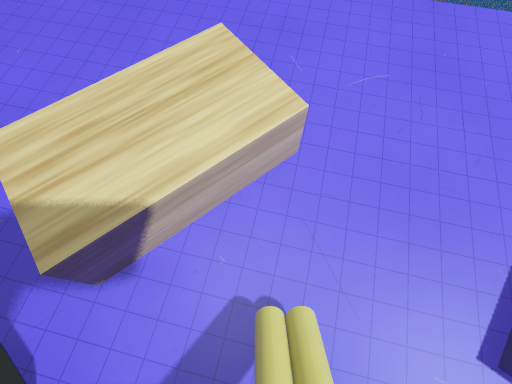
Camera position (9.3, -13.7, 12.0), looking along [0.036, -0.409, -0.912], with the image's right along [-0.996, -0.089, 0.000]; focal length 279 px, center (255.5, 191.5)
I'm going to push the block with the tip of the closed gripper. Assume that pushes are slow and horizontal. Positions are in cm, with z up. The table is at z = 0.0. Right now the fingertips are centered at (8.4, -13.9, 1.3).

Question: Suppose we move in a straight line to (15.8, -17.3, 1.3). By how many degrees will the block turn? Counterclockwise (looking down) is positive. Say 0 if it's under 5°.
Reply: -23

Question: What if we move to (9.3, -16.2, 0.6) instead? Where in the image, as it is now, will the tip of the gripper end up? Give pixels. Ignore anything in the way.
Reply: (263, 251)

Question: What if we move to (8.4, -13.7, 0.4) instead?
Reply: (281, 319)
